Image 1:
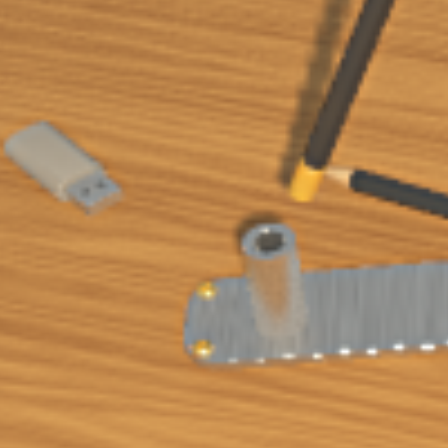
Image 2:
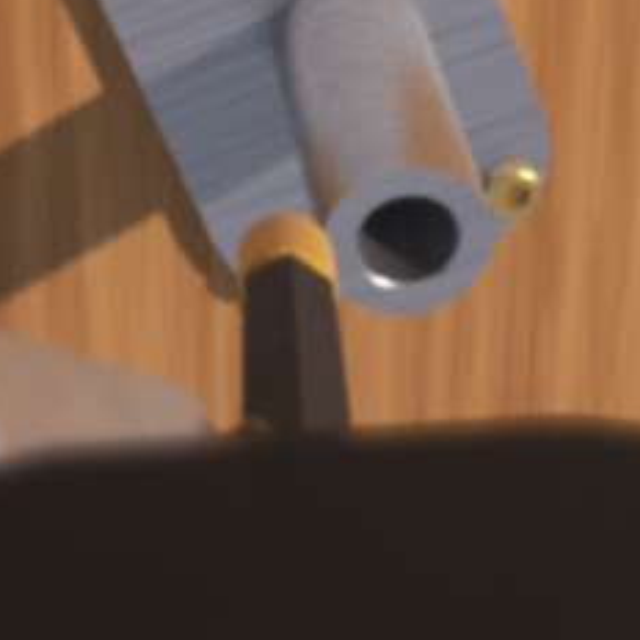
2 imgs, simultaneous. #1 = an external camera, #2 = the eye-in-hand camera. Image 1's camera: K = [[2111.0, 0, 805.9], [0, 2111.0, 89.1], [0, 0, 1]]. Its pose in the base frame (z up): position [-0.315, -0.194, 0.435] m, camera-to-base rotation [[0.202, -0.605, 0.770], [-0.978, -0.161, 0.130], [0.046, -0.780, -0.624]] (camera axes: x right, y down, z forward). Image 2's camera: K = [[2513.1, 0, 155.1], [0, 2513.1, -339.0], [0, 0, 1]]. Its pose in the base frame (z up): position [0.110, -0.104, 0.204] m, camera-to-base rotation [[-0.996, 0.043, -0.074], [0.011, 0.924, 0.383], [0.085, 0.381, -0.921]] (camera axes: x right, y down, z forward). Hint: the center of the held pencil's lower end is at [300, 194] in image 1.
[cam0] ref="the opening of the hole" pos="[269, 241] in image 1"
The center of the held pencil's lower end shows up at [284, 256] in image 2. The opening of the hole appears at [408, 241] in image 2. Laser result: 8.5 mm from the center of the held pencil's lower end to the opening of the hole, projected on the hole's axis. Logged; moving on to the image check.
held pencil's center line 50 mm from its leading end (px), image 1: [355, 60]
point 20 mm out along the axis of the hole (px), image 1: [260, 186]
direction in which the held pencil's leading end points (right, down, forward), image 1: [-0.42, 0.73, 0.54]
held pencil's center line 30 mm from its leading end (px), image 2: [292, 375]
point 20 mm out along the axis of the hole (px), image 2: [455, 400]
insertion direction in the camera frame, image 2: [-0.09, -0.38, 0.92]
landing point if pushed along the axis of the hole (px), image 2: [270, 193]
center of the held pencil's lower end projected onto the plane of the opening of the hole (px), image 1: [303, 217]
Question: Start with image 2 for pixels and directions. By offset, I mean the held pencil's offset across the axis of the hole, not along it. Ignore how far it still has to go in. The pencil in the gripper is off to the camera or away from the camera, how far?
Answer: To the camera, 7.9 mm.
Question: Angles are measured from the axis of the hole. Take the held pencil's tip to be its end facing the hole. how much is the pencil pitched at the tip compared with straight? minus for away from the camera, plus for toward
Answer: -22°
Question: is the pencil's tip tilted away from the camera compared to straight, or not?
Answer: yes
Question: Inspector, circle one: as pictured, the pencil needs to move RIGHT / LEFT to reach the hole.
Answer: Right
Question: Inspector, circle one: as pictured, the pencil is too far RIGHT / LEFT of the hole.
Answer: Left
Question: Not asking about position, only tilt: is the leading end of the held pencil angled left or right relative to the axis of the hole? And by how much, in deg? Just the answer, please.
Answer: right, 1°
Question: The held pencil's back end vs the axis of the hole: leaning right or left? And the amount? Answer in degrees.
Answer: left, 1°
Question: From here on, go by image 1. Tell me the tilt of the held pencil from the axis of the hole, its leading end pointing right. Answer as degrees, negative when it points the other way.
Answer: -22
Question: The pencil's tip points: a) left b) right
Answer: a
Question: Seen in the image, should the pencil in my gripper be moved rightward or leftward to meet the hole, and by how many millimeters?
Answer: Leftward, 10.2 mm
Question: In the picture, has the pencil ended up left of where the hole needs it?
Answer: No
